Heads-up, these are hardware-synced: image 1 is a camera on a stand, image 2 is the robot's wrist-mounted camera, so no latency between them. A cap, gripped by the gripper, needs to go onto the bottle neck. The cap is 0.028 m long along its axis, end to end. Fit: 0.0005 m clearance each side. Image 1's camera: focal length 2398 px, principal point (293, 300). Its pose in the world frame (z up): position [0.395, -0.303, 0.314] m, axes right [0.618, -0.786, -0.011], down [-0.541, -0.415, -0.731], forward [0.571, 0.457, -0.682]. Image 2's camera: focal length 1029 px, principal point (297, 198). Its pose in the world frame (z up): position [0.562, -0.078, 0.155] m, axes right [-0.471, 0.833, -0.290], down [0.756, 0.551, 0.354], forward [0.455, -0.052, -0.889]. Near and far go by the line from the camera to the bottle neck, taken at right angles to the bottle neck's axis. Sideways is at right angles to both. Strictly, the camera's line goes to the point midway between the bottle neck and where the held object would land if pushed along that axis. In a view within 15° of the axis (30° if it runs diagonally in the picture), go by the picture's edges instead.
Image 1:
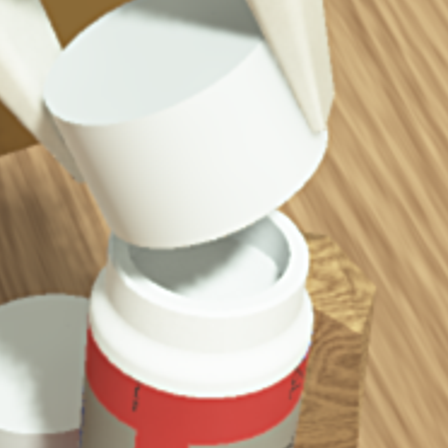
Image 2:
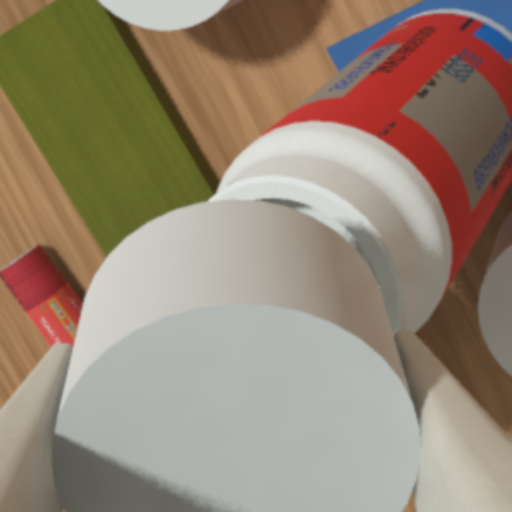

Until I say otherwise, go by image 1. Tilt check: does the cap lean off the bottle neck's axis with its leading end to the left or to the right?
Right

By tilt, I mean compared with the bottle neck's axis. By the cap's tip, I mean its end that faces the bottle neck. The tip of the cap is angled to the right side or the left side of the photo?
It is angled to the right side.

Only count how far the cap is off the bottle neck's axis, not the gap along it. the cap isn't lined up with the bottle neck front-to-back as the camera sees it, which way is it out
forward, toward the camera

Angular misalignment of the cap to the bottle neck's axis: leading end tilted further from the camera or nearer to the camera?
Nearer
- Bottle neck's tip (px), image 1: (209, 247)
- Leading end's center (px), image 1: (215, 172)
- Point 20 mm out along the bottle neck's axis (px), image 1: (219, 162)
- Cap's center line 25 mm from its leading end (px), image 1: (163, 60)
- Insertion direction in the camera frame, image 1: [-0.11, 0.76, 0.64]
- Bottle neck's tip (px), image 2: (289, 287)
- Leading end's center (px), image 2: (234, 336)
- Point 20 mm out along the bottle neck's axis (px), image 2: (233, 352)
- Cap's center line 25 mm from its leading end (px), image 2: (238, 448)
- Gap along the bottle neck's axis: 20 mm
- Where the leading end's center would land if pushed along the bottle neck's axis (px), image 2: (290, 274)
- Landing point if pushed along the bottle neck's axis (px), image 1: (206, 255)

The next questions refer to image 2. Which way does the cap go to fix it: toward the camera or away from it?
Away from the camera, 2 mm.

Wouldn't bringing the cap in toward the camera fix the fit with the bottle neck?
No

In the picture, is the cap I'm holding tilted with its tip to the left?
Yes

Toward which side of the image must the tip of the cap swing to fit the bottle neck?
Right
